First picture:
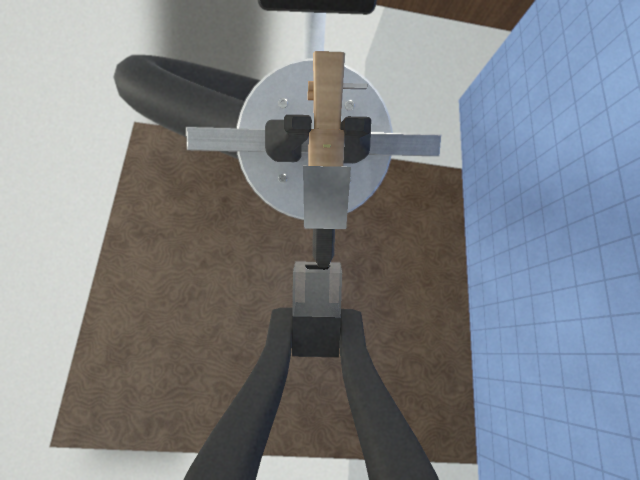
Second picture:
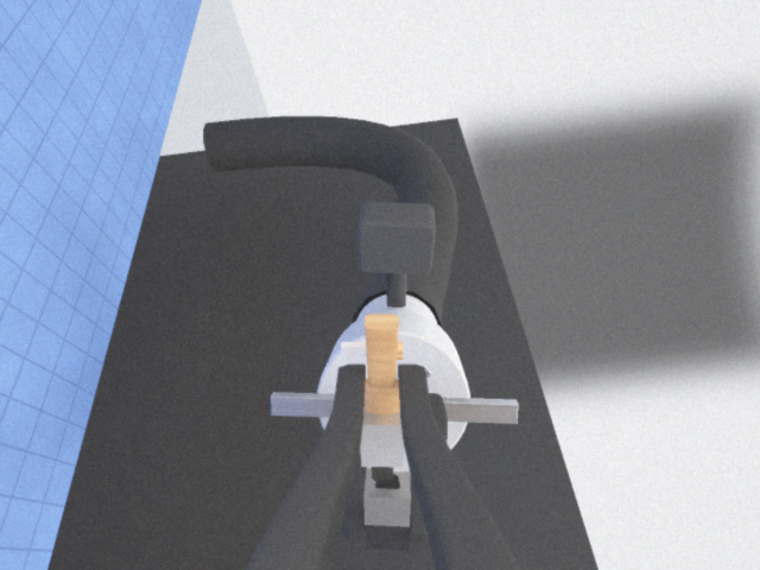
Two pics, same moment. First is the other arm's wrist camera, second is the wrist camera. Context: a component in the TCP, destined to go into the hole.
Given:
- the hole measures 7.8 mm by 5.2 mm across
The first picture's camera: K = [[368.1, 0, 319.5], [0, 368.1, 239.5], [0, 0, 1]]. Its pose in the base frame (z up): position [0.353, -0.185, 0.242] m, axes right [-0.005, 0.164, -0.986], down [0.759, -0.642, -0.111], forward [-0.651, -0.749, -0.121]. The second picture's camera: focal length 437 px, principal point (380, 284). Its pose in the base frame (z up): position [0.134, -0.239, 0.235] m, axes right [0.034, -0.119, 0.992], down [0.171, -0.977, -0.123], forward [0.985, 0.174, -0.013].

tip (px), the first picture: (323, 266)
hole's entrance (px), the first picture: (317, 267)
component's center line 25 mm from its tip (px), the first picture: (325, 185)
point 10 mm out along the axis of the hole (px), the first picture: (318, 235)
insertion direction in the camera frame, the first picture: [-0.02, 0.98, 0.20]
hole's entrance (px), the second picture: (387, 481)
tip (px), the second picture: (382, 480)
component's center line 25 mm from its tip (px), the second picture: (382, 423)
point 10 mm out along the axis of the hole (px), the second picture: (387, 459)
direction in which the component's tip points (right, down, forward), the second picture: [0.01, 0.88, 0.47]
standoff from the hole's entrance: 0 mm
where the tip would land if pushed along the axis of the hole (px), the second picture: (382, 480)
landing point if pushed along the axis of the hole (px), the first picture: (323, 267)
